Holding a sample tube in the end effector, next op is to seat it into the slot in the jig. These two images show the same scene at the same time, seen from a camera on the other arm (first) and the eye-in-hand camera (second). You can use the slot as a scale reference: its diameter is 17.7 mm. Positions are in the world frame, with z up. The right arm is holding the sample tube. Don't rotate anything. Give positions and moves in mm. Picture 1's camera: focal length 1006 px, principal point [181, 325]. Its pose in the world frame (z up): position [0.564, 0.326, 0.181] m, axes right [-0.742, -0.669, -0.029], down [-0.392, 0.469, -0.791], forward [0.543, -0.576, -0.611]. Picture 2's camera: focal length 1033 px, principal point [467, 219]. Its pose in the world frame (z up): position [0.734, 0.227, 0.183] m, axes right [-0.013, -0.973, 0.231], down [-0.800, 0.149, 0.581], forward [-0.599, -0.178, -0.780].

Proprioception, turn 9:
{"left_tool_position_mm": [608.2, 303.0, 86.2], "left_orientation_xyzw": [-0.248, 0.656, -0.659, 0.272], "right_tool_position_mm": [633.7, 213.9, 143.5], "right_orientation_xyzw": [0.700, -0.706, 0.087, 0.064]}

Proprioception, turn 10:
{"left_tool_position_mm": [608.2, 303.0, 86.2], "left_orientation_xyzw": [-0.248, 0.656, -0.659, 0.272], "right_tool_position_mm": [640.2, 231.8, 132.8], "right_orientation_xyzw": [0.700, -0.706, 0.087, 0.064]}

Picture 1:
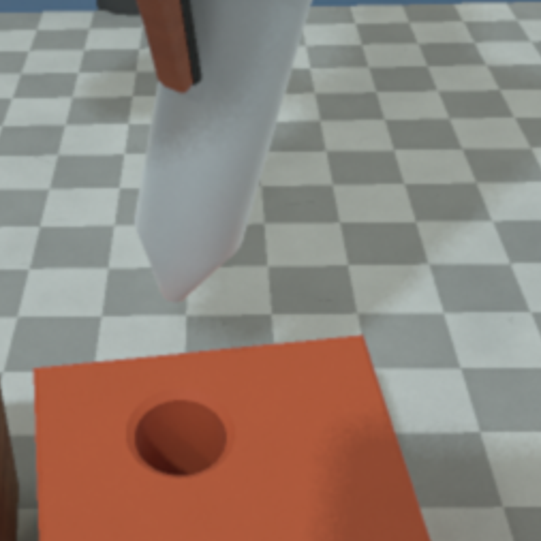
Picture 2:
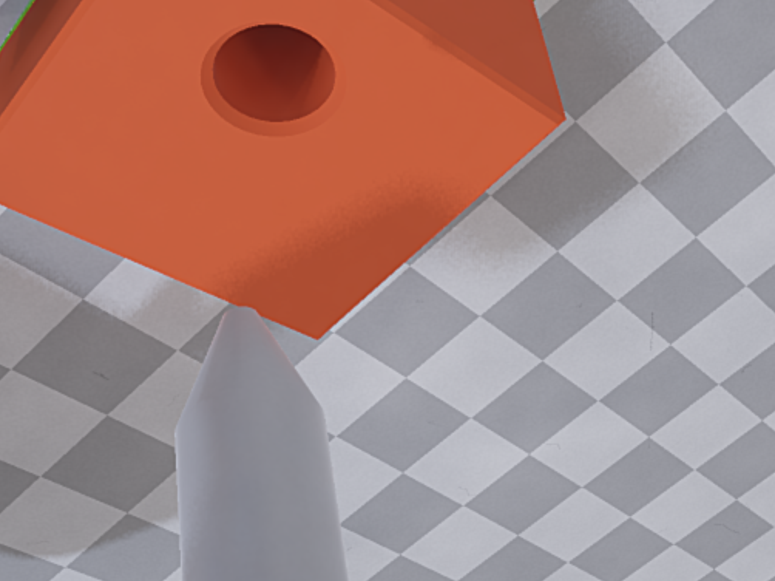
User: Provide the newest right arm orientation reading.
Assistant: [0.700, -0.706, 0.087, 0.064]

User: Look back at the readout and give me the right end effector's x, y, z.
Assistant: [640.2, 231.8, 132.8]
